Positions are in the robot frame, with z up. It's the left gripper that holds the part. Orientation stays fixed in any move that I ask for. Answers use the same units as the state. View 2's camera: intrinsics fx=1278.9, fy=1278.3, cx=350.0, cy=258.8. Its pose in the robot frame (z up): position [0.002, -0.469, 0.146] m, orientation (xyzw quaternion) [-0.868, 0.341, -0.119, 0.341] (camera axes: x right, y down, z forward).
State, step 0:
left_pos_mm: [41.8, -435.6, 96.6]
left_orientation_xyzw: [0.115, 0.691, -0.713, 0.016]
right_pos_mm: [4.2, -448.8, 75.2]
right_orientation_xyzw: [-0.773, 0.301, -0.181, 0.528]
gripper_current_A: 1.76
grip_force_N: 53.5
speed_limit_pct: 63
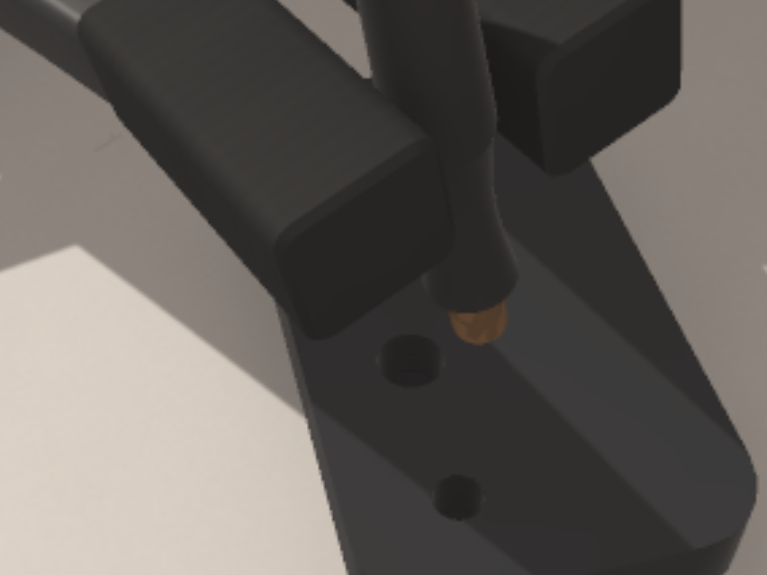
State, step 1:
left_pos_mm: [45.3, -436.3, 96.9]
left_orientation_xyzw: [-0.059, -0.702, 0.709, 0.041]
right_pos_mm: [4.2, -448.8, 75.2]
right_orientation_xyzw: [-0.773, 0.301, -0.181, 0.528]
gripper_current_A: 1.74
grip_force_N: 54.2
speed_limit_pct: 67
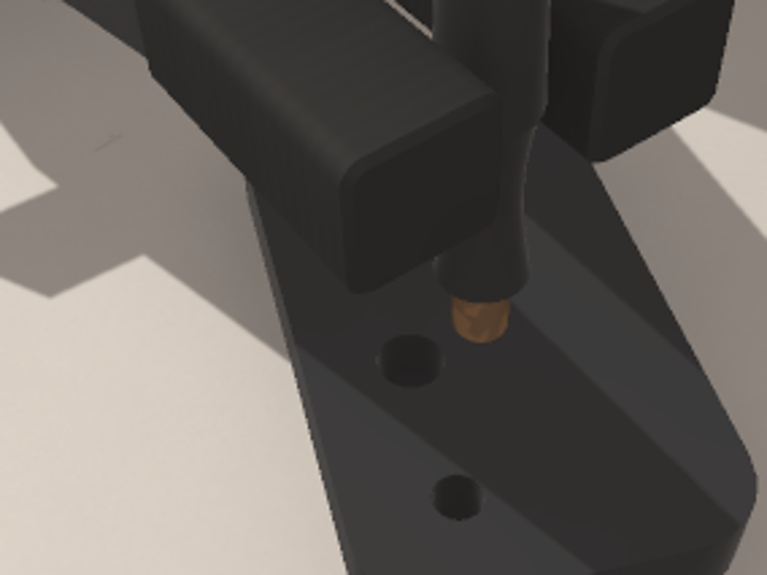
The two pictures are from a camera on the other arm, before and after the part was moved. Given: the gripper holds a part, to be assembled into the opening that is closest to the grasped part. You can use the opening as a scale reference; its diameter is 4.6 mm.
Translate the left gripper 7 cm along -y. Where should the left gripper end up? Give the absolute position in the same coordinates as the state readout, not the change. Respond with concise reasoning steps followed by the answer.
Now at [45.3, -436.3, 96.9]
Move by [0.0, -70.0, 0.0]
x: 45.3 + 0.0 = 45.3
y: -436.3 - 70.0 = -506.3
z: 96.9 + 0.0 = 96.9
Final answer: [45.3, -506.3, 96.9]

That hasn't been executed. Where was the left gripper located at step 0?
[41.8, -435.6, 96.6]
